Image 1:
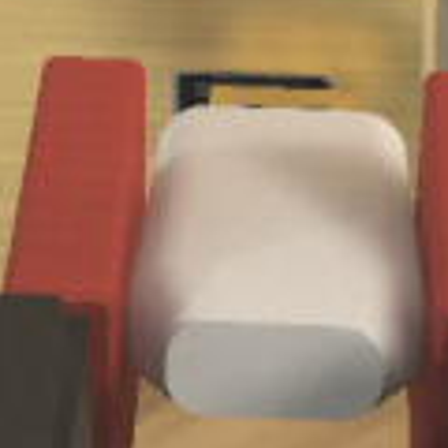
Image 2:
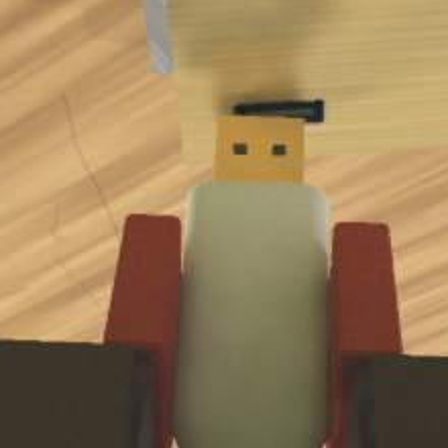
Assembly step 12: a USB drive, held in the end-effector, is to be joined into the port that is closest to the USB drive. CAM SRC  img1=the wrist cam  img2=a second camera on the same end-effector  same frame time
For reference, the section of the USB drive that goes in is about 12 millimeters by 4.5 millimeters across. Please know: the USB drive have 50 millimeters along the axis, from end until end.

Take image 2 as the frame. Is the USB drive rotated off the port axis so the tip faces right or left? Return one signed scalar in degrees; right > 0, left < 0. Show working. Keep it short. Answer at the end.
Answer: Tip at (260, 124)
30 mm back along its center line: (253, 320)
If it were straight, that would be at (277, 310)
The difference has a component of 25.2 px left
At about 8.04 px/mm, that's 25.2 / 8.04 = 3.1 mm
Its back end leans asin(3.1 / 30) = 6° that way, so its tip points right
Answer: 6
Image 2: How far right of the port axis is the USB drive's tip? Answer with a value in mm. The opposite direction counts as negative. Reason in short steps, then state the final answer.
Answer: Tip at (260, 124), port at (279, 113)
Gap along the axis ≈ 1.8 mm
Pushed straight in, it lands at (259, 115)
Its miss has a component of 20.0 px left
Scale that way ≈ 7.13 px/mm
Offset = 20.0 / 7.13 = 2.8 mm
Answer: -2.8
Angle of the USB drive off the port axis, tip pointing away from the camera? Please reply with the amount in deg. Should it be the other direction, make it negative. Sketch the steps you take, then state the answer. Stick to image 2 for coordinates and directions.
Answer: If it were straight, the USB drive would be seen about 50° from end-on
It's seen about 55° from end-on
Its back end leans 55 - 50 = 5° farther from the camera, so its tip points closer to the camera
Answer: -5
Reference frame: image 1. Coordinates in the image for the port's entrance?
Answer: (251, 104)
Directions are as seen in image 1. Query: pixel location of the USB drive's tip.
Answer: (283, 114)
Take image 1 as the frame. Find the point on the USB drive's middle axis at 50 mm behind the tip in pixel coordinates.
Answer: (274, 368)
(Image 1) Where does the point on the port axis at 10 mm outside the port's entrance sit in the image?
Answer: (235, 152)
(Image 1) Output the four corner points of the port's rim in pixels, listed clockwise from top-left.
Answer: (176, 74), (326, 79), (327, 135), (177, 129)
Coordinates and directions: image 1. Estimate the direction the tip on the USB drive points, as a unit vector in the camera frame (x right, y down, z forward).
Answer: [0.02, -0.20, 0.98]
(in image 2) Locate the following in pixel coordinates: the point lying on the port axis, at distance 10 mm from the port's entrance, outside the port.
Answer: (285, 170)
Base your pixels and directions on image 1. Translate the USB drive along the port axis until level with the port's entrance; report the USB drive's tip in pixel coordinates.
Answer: (285, 106)
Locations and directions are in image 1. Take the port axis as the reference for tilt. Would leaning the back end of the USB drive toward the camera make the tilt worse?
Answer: Yes
